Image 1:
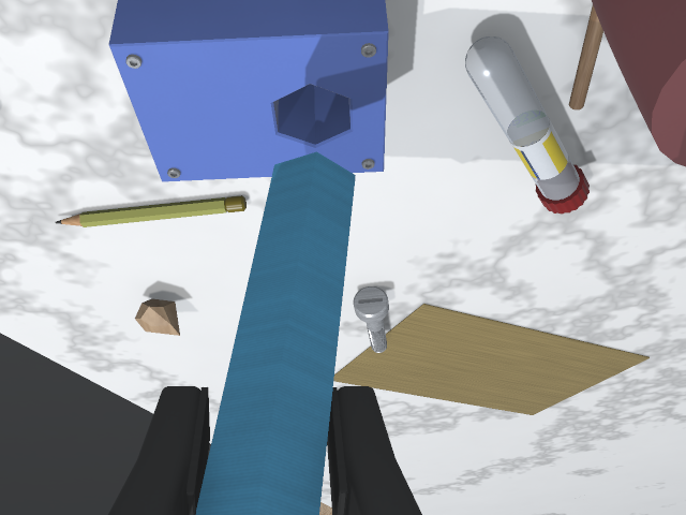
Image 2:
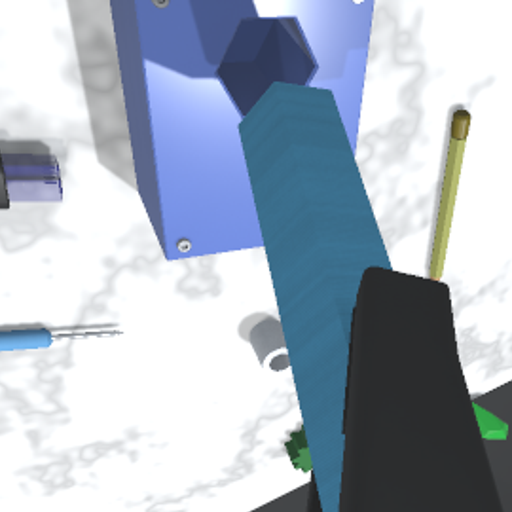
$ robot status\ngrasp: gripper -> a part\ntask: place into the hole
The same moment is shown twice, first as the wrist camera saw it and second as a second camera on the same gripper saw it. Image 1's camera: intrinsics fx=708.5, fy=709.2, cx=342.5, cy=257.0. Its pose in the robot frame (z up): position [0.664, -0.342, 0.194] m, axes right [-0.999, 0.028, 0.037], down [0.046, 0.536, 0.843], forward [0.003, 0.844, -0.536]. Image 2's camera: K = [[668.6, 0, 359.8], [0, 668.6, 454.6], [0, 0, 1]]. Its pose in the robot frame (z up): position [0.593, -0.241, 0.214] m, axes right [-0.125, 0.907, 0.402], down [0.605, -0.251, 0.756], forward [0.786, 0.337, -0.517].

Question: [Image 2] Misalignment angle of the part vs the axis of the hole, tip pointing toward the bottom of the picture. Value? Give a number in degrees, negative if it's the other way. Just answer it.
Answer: -5
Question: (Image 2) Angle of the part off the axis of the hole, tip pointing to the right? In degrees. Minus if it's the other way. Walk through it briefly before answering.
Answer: Tip at x=293, y=132
50 mm back along its center line: x=337, y=290
If it were straight, that would be at x=383, y=262
The difference has a component of 45.2 px to the left
At about 4.88 px/mm, that's 45.2 / 4.88 = 9.3 mm
Its rear end leans asin(9.3 / 50) = 11° that way, so its tip points to the right
=> +11
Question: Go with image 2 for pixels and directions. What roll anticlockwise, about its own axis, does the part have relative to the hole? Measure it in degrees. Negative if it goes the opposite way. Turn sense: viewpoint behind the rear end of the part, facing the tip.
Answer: -7
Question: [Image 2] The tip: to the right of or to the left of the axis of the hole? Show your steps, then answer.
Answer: Tip at x=293, y=132, hole at x=268, y=70
Gap along the axis ≈ 31.1 mm
Pushed straight in, it lands at x=250, y=71
Its miss has a component of 17.4 px to the left
Scale that way ≈ 3.76 px/mm
Offset = 17.4 / 3.76 = 4.6 mm
=> left
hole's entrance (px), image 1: x=312, y=117
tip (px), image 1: x=313, y=187
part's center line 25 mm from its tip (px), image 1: x=302, y=252
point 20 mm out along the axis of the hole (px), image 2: x=295, y=107
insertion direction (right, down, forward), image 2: [-0.40, -0.76, 0.52]
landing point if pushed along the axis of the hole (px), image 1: x=312, y=106
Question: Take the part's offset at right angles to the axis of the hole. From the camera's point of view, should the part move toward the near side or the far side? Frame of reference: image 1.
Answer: Toward the far side.
